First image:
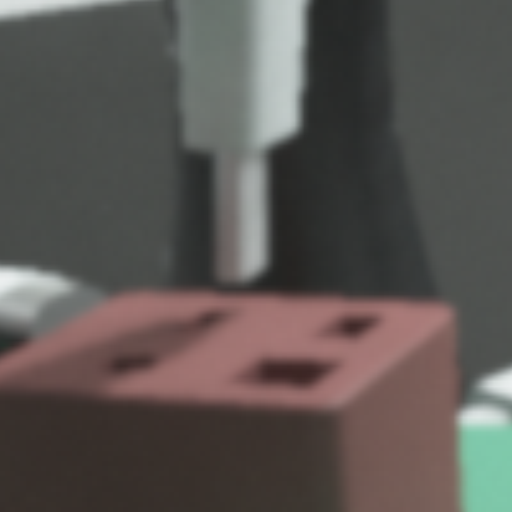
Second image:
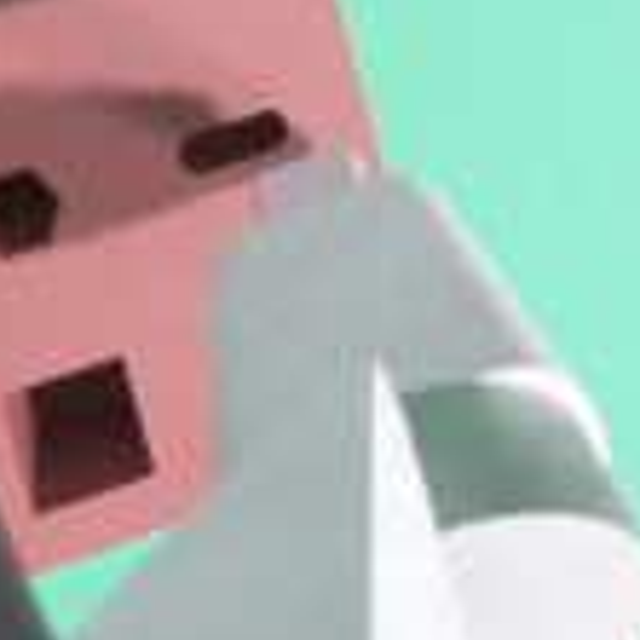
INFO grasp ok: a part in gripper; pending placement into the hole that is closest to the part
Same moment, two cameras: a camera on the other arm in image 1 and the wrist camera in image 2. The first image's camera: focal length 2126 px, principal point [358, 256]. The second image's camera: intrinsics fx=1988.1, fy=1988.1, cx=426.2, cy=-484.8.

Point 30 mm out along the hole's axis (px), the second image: [257, 238]
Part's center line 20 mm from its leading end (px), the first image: [241, 133]
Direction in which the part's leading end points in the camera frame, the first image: [-0.02, 0.96, 0.26]
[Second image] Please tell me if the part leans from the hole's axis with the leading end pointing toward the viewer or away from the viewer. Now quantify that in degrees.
5 degrees toward
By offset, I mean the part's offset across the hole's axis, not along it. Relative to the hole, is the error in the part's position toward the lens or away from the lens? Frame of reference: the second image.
Away from the lens
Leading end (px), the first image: [240, 272]
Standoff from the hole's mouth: 5.5 mm
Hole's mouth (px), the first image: [202, 320]
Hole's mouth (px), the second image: [234, 142]
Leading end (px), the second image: [304, 176]
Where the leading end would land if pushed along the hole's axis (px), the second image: [299, 160]
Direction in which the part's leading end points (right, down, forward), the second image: [-0.18, -0.04, 0.98]
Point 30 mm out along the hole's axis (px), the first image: [185, 107]
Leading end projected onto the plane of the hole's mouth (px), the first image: [243, 310]
